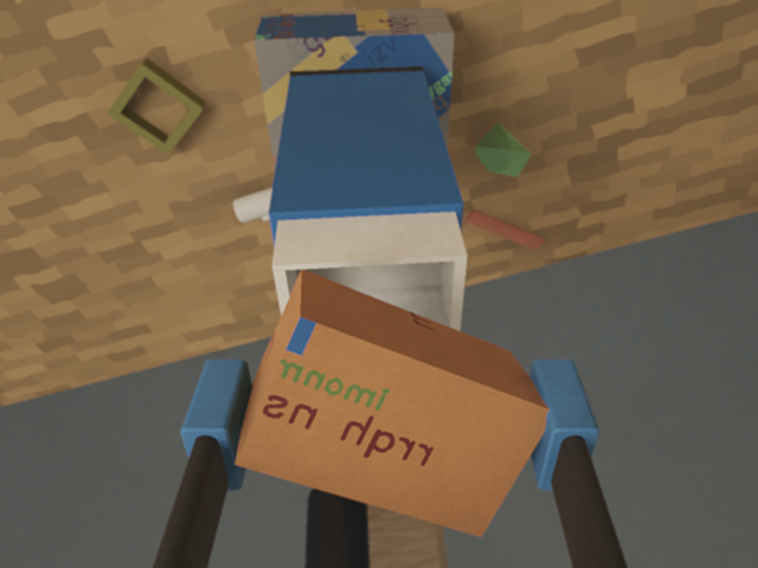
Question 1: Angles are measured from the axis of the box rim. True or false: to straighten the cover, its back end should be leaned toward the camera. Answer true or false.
false
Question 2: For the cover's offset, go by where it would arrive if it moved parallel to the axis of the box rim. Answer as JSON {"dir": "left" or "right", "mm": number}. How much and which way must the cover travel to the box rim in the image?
{"dir": "left", "mm": 1.2}
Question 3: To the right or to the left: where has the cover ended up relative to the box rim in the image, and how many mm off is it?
To the right, 1.2 mm
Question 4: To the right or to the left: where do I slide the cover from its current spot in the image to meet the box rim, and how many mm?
To the left, 1.2 mm
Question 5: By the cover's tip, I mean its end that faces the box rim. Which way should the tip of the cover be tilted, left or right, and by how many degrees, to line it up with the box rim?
Right, 4.6 degrees
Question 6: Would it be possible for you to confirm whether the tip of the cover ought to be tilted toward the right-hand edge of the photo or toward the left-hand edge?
It ought to be tilted toward the right-hand edge.
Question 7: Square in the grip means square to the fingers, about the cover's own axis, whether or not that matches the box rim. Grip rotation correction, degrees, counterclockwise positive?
+25.0°
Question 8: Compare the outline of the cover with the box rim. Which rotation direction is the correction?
Counterclockwise
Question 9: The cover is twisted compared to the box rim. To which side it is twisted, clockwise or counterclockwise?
Clockwise
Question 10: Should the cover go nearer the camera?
Yes
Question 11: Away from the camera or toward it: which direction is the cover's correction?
Toward the camera.
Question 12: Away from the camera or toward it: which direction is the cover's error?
Away from the camera.
